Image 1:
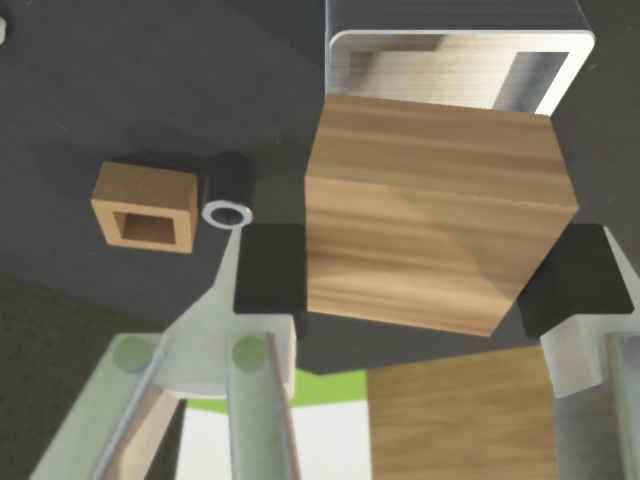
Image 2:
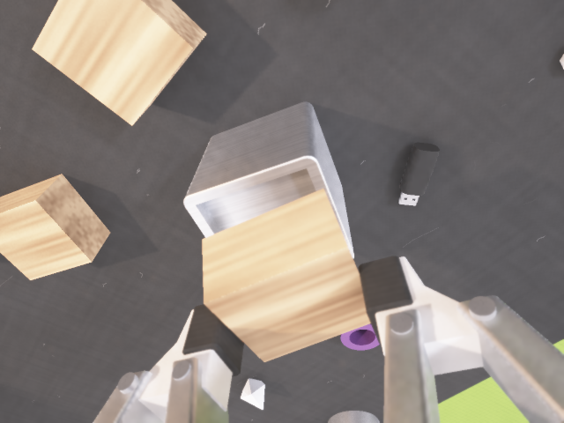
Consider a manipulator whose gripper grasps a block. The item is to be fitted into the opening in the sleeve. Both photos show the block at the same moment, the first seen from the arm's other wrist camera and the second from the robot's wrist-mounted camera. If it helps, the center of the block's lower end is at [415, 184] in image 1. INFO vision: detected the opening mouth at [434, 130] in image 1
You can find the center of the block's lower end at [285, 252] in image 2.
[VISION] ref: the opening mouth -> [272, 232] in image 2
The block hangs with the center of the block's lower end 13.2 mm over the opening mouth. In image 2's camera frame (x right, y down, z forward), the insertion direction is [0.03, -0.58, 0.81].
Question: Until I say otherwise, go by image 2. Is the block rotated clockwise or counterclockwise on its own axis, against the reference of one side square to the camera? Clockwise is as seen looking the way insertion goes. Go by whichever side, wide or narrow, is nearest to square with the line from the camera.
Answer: counterclockwise
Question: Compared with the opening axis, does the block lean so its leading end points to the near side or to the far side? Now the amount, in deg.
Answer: near side, 5 degrees
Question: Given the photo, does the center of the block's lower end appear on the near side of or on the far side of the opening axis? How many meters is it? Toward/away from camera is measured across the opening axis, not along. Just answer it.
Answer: near side, 0.003 m
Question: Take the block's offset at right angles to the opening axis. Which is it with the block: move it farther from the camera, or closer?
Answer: Move it farther from the camera, 3 mm.
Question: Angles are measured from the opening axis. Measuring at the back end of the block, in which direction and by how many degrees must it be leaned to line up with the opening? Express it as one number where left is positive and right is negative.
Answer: +12°
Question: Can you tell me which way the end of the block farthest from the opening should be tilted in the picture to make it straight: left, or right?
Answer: Left
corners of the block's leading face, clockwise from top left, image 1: [327, 92], [548, 114], [480, 252], [323, 232]
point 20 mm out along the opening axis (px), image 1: [449, 210]
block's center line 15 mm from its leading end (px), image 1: [413, 242]
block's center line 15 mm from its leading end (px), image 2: [295, 293]
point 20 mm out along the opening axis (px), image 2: [268, 275]
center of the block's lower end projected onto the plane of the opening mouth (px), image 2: [286, 225]
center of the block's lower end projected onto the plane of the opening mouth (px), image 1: [408, 134]
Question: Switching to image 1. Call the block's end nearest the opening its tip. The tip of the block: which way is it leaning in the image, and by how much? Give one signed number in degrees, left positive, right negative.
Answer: -5°
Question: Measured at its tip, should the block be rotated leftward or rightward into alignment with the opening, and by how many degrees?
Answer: Leftward, 5°
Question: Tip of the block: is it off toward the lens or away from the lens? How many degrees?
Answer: Away from the lens, 12°
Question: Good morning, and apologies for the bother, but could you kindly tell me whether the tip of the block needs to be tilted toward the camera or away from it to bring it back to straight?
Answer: Toward
